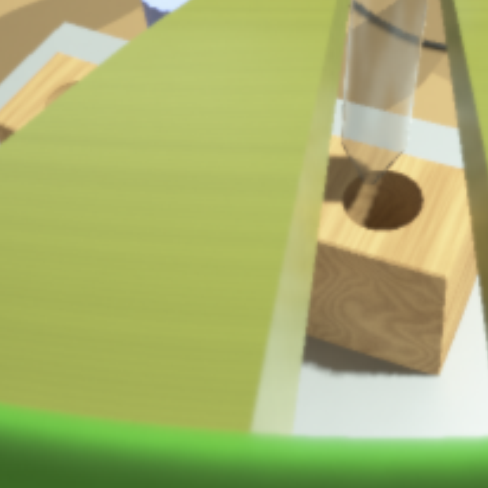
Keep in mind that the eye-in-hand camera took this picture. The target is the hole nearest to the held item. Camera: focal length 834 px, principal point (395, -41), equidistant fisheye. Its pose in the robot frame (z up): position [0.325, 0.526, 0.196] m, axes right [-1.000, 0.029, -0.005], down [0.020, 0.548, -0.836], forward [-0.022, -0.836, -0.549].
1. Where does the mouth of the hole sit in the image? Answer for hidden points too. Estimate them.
(382, 199)

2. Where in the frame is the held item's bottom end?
(369, 178)

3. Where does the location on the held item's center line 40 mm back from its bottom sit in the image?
(389, 0)

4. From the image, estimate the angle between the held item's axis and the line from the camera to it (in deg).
41.9 deg

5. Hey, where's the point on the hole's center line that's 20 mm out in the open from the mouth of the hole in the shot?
(381, 119)

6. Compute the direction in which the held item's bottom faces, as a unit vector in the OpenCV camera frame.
[-0.09, 0.83, 0.54]

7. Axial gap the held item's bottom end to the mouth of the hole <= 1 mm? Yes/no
Yes

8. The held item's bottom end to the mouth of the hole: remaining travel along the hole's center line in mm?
1 mm

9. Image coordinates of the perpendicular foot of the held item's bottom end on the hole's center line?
(382, 197)

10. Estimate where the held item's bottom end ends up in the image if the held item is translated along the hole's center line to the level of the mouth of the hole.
(369, 180)

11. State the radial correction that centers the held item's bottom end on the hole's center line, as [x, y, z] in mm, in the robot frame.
[-2.3, 4.6, 0.0]

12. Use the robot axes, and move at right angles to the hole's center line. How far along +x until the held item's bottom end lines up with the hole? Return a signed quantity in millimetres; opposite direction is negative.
-2

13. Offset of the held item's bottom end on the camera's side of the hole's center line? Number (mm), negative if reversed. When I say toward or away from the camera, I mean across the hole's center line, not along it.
-5

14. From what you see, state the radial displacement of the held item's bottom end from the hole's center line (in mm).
5 mm
